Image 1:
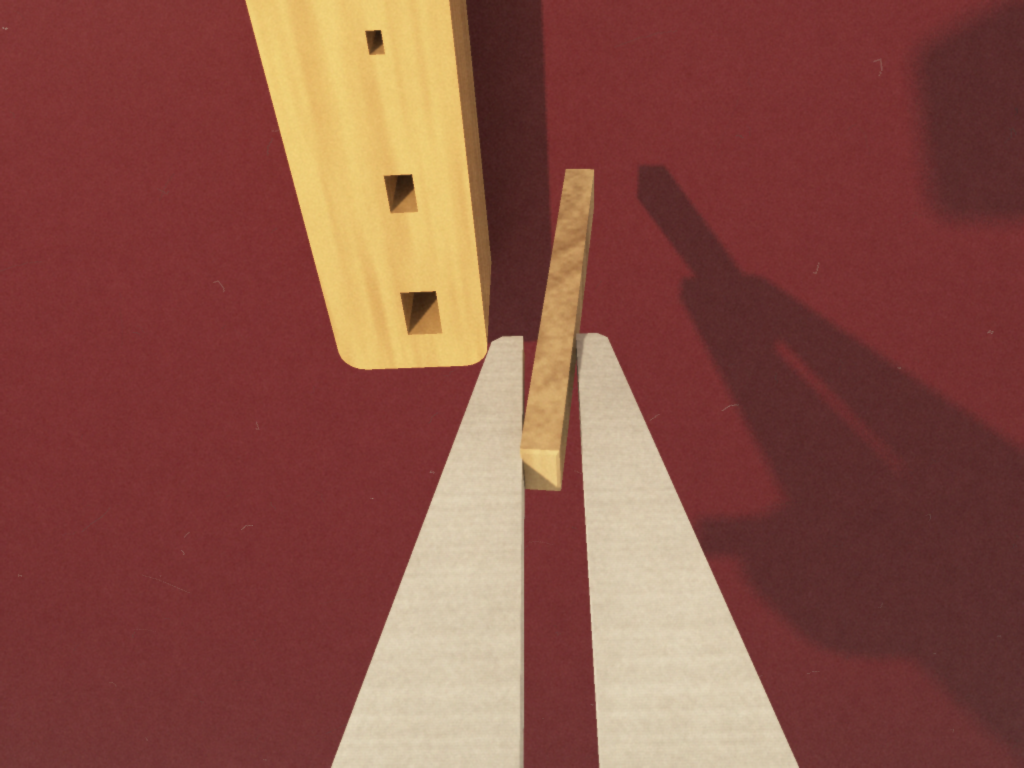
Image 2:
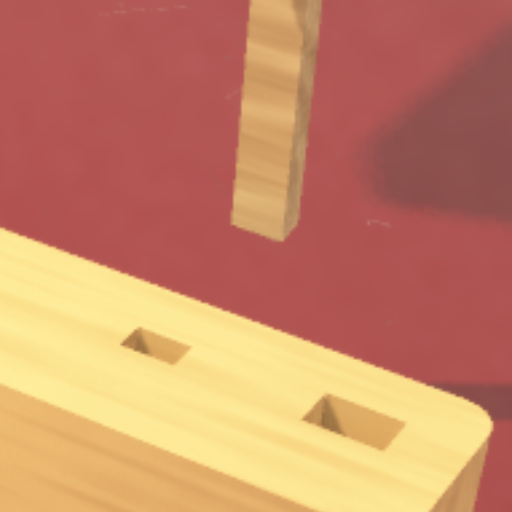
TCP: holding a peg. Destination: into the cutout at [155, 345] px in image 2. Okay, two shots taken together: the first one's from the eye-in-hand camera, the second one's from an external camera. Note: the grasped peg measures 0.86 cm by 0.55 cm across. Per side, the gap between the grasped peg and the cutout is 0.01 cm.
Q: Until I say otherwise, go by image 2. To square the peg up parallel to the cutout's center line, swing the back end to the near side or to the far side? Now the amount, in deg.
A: Far side, 6 degrees

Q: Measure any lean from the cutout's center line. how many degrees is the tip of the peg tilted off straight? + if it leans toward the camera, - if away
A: -6°

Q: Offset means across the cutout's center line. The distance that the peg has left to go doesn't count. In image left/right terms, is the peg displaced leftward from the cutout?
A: No

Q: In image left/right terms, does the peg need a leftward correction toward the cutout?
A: Yes

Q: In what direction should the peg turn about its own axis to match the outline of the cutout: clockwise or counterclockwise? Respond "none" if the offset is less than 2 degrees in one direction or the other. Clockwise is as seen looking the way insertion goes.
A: none

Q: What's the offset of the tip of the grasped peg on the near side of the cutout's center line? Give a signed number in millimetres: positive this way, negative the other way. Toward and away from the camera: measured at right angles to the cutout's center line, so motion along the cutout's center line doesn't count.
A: -33

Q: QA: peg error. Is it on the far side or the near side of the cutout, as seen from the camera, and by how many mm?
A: Far side, 33 mm

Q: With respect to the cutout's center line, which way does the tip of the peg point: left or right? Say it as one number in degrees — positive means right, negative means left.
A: 2
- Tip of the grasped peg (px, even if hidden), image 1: x=580, y=187
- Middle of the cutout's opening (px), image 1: x=401, y=194
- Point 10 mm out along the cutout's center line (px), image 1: x=395, y=222
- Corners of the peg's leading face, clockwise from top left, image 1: x=568, y=169, x=591, y=170, x=591, y=203, x=569, y=203
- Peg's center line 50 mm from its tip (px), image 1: x=556, y=357
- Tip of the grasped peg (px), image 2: x=264, y=226
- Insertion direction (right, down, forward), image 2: [-0.02, 0.79, 0.61]
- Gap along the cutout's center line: 2 mm
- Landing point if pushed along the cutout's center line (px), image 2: x=262, y=236
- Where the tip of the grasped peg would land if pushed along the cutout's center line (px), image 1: x=579, y=182

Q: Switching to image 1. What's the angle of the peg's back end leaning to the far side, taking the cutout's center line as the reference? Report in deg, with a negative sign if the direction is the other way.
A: 1

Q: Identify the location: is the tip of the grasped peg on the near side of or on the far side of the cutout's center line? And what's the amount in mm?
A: Near side, 5 mm
